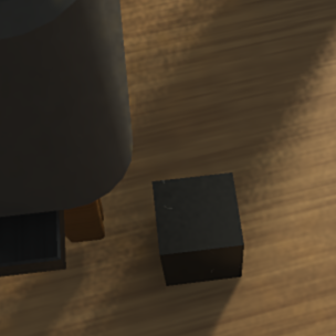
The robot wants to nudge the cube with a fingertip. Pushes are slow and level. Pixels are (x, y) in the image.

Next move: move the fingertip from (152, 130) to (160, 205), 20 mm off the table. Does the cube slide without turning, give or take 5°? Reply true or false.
false
